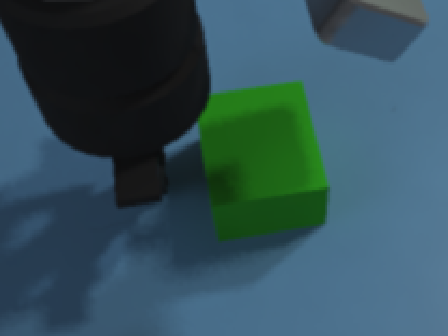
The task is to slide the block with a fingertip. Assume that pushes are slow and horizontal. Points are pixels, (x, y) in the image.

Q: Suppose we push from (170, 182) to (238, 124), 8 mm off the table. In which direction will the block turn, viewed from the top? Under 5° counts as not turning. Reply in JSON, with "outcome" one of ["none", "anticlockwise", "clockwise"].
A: {"outcome": "clockwise"}
